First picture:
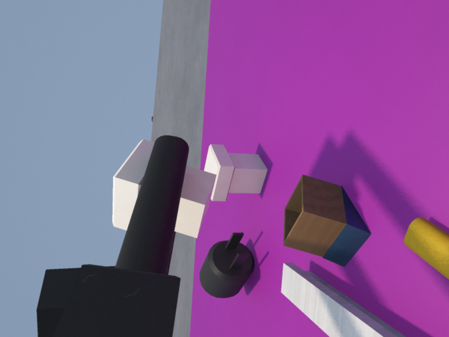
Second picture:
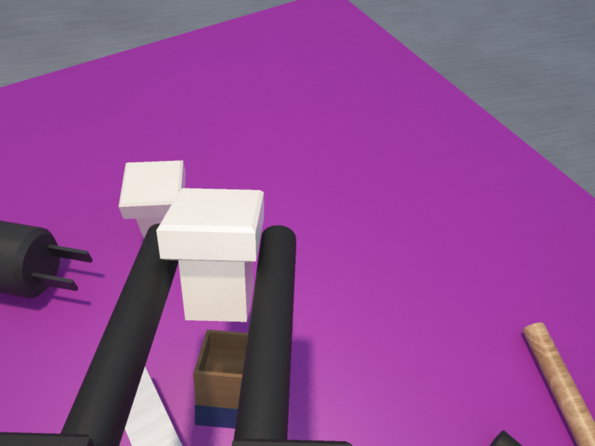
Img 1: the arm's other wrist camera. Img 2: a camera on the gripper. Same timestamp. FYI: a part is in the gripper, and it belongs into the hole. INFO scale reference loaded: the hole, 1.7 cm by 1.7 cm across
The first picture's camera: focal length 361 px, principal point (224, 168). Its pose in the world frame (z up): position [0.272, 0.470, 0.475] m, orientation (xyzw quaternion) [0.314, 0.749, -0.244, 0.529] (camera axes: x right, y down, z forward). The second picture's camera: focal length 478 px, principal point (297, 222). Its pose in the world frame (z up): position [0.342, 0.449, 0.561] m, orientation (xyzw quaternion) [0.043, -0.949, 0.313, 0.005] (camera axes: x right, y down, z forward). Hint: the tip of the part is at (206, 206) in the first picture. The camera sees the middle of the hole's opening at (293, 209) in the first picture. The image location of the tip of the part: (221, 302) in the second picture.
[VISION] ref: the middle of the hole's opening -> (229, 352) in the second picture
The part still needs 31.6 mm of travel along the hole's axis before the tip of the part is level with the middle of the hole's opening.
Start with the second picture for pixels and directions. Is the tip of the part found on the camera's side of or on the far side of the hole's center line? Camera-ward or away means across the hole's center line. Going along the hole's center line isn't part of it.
camera's side
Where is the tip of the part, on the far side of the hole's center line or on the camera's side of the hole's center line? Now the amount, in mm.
camera's side, 10.3 mm
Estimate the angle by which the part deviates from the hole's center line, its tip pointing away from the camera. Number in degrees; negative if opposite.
-4
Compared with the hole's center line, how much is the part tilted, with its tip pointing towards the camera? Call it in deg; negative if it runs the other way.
4
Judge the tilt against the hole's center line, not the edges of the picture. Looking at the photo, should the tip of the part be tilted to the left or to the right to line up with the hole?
To the left.
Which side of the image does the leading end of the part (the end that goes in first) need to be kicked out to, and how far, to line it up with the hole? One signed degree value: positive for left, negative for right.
2°
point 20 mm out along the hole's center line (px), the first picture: (242, 194)
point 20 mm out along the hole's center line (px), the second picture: (228, 307)
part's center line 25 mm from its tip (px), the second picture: (215, 223)
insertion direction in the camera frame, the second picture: [-0.06, 0.85, 0.53]
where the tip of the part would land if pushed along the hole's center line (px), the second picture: (223, 378)
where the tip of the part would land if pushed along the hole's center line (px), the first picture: (292, 230)
